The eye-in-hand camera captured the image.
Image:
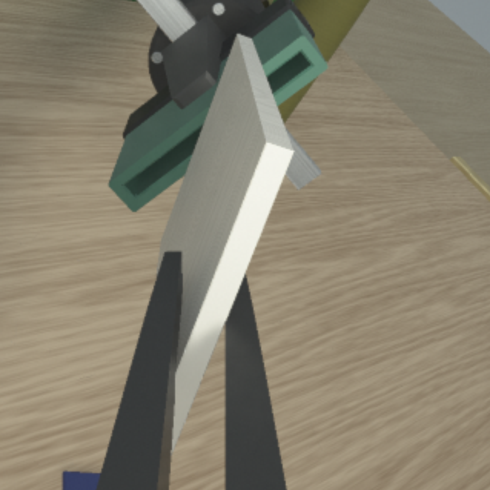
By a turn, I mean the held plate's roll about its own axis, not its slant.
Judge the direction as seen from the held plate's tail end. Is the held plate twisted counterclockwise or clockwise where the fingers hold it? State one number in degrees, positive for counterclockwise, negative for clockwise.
-20
